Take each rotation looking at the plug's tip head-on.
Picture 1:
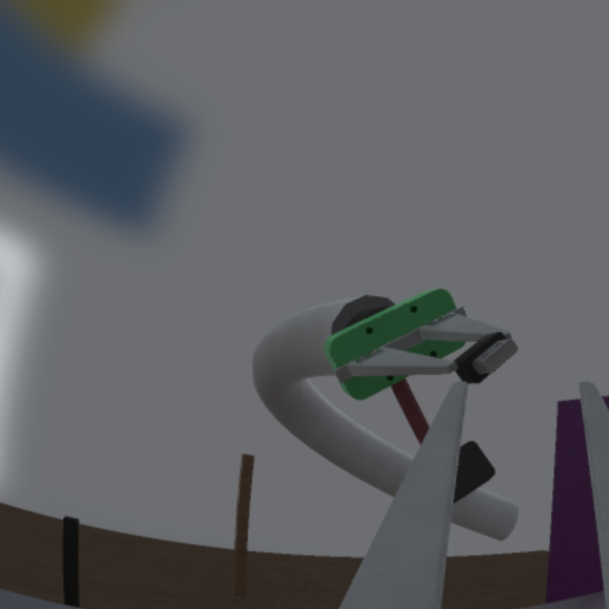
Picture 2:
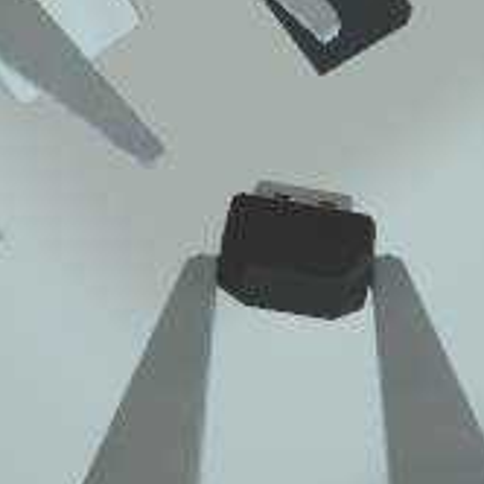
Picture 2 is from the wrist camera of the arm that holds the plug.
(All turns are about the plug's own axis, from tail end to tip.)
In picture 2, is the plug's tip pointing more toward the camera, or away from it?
Away
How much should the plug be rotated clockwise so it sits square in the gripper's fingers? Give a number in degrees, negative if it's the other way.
9.0
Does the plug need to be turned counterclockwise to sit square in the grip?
No
